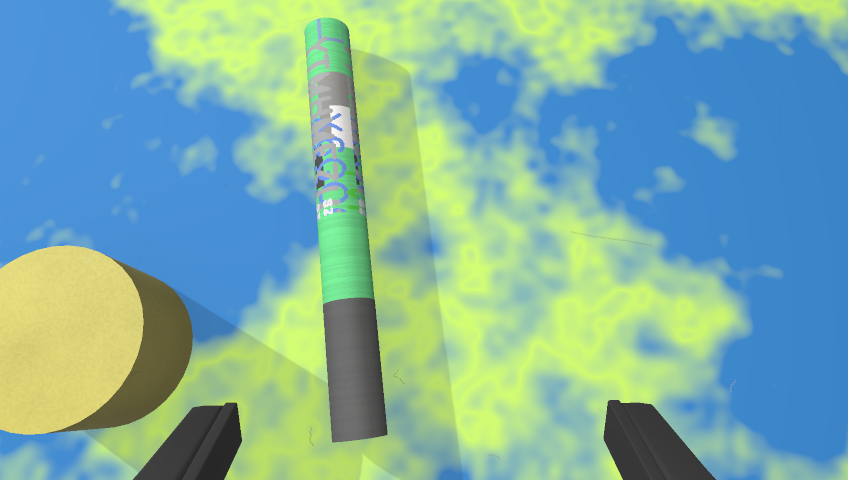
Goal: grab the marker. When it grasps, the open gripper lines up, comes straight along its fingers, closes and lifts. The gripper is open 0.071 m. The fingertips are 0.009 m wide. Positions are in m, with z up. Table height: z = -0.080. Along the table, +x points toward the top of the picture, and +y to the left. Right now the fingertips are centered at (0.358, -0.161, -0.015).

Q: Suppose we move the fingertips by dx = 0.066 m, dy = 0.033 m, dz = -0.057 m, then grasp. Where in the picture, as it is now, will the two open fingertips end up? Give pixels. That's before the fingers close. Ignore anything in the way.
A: (215, 204) and (430, 203)

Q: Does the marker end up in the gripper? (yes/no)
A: yes

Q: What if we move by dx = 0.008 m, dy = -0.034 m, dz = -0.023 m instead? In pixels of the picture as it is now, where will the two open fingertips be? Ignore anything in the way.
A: (416, 382) and (711, 380)

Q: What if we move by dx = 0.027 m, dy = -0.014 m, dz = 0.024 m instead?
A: (297, 253) and (720, 251)
